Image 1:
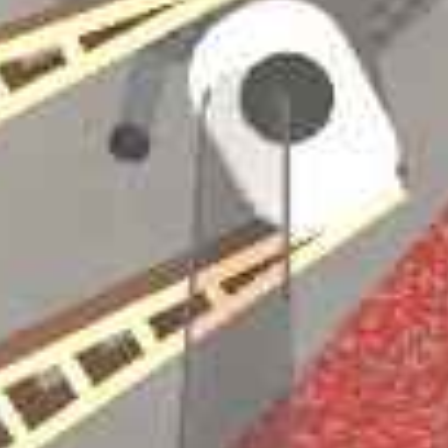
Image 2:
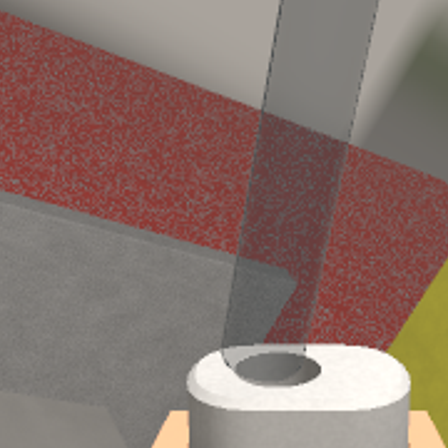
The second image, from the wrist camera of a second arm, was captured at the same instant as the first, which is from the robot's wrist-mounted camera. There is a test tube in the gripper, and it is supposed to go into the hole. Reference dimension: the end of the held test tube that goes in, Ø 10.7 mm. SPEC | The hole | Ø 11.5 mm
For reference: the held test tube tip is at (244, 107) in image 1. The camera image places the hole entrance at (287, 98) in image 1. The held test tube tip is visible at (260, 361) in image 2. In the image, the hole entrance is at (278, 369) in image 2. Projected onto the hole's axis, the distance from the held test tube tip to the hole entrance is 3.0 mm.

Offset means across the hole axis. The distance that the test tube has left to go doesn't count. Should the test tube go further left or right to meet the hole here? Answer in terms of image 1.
right
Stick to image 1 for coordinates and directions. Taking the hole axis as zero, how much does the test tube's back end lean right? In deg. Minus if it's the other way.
-1
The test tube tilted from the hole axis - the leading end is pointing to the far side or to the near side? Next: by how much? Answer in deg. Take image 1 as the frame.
12 degrees to the near side
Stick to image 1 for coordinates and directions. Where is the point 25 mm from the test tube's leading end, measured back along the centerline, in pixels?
(242, 215)
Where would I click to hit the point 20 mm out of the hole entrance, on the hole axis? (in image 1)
(290, 146)
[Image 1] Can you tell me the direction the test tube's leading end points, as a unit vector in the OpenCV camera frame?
[0.02, -0.58, 0.81]
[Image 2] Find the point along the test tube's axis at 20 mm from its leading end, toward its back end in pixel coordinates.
(287, 220)
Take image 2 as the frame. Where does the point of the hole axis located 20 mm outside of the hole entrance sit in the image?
(277, 224)
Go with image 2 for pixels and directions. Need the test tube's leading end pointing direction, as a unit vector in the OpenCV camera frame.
[-0.18, 0.88, 0.44]
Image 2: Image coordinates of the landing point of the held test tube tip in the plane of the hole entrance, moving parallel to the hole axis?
(260, 383)
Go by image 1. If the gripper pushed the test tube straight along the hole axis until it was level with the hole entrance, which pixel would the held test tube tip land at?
(245, 101)
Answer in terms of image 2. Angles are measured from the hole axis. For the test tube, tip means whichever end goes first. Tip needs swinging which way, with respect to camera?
Toward the camera.
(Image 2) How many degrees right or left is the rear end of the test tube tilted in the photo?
10° right.
